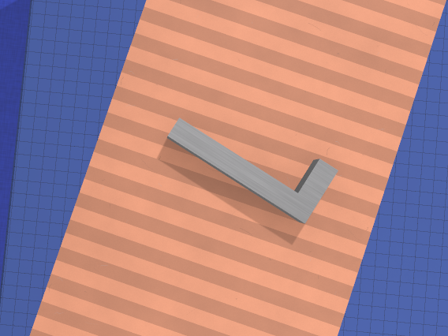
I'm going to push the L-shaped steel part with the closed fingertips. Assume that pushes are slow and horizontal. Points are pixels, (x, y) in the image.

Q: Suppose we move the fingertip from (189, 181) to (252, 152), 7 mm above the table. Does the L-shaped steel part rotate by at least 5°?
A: Yes.
